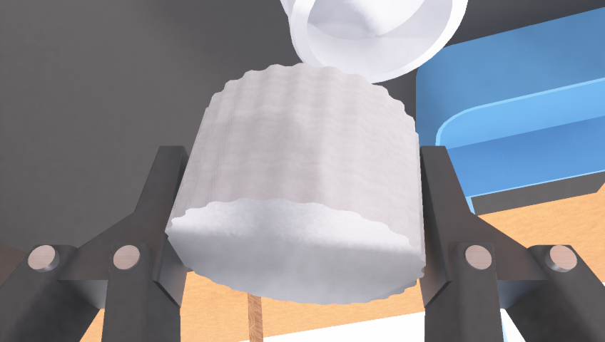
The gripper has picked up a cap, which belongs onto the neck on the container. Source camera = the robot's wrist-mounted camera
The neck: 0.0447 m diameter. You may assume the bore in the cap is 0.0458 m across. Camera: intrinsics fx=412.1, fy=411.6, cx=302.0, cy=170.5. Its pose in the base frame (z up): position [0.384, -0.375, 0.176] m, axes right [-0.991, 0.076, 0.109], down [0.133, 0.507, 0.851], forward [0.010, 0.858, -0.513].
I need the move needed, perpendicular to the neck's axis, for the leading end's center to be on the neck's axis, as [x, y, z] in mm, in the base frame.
[-21.5, -11.3, 0.0]
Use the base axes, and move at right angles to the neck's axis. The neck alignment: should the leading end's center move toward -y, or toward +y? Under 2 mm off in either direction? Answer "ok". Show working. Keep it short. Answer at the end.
Move to the right ≈ 23.0 mm, along [-0.99, -0.15, 0.00]
Move away from the viewer ≈ -7.9 mm, along [-0.15, 0.99, 0.00]
y: 23.0 × -0.15 + -7.9 × 0.99 = -11.3 mm
Answer: -y
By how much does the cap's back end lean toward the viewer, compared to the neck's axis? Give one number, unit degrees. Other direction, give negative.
6
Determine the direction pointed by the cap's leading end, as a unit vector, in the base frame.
[-0.22, 0.08, -0.97]
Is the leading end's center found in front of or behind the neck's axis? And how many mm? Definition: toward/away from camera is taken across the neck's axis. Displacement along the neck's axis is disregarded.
7.9 mm behind
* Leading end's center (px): (308, 145)
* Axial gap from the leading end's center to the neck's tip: 26.1 mm
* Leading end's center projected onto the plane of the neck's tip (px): (297, 68)
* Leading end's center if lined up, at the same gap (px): (402, 104)
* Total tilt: 13 degrees
